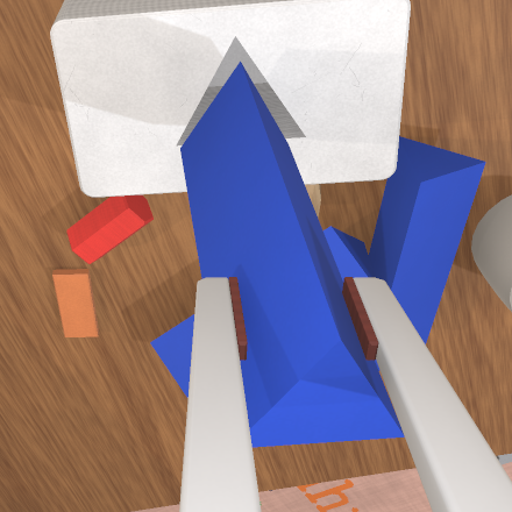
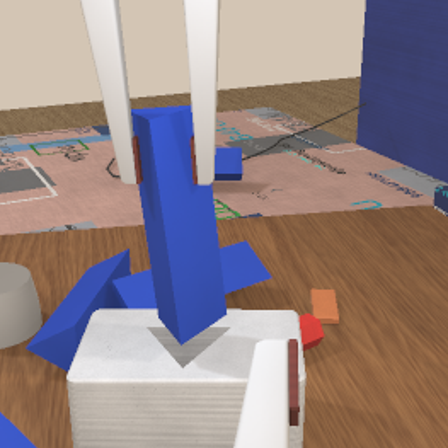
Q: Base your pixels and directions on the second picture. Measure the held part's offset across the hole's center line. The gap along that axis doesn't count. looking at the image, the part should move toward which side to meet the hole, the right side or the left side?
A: the left side
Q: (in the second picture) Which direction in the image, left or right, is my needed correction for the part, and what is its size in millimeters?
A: Left, 1.0 mm
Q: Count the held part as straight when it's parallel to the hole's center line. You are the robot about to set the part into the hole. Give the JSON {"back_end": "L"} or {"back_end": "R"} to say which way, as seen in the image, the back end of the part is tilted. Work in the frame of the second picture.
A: {"back_end": "L"}
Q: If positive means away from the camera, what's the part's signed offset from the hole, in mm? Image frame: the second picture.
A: -0.8 mm
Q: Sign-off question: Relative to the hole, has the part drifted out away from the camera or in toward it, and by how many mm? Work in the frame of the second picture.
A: In toward the camera, 0.8 mm
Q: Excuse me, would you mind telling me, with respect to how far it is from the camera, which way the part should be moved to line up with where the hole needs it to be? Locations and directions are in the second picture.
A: Farther from the camera
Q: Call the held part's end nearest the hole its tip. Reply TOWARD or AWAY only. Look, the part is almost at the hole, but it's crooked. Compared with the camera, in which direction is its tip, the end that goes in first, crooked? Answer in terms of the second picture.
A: TOWARD
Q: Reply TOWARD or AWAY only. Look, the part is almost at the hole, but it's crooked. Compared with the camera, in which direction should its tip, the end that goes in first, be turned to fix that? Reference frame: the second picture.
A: AWAY
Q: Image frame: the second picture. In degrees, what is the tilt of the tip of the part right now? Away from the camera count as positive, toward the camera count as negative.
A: -4°
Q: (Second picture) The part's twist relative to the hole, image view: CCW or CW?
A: CW
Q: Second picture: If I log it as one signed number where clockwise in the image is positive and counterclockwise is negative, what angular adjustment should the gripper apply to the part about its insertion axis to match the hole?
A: -6°
